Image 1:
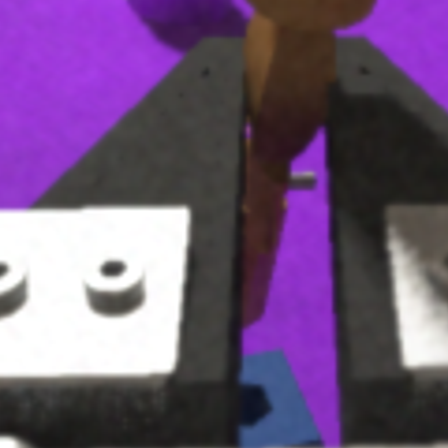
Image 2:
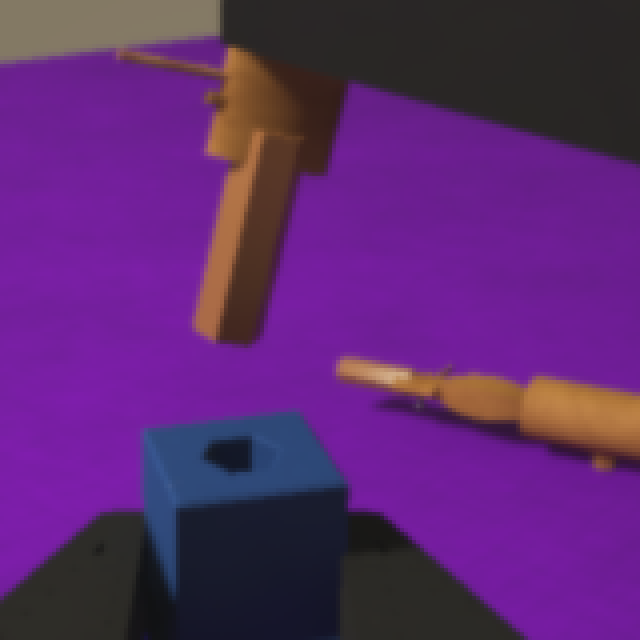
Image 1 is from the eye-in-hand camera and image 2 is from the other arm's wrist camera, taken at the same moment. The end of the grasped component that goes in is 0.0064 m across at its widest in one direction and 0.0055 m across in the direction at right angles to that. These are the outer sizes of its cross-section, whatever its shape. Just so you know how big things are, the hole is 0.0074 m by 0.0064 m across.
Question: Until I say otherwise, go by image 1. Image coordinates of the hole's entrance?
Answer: [242, 403]
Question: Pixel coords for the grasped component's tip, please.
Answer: [236, 309]
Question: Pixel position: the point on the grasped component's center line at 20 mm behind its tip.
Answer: [262, 187]
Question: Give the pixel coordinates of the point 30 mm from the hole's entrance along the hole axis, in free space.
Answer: [248, 184]
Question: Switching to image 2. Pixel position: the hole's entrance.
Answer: [241, 453]
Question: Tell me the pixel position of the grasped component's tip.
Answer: [226, 335]
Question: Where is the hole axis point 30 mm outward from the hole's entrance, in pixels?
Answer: [243, 139]
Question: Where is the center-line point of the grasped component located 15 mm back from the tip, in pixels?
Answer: [265, 171]
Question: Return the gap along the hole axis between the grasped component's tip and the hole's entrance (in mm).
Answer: 12
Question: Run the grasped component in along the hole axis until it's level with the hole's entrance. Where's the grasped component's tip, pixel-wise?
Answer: [226, 457]
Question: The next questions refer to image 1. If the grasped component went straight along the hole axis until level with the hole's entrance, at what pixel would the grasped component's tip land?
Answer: [234, 395]
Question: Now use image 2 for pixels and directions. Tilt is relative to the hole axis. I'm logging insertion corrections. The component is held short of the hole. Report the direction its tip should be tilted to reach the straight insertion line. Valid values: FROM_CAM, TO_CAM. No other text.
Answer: FROM_CAM
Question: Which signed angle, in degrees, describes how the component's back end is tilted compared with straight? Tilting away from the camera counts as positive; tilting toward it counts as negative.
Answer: +7°
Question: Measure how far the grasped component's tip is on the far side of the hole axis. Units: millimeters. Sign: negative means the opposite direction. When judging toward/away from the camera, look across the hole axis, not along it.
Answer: -1
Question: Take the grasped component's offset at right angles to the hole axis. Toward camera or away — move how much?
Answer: 1 mm away from the camera.
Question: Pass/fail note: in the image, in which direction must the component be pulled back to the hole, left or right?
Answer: Right
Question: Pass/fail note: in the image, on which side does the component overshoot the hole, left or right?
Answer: Left
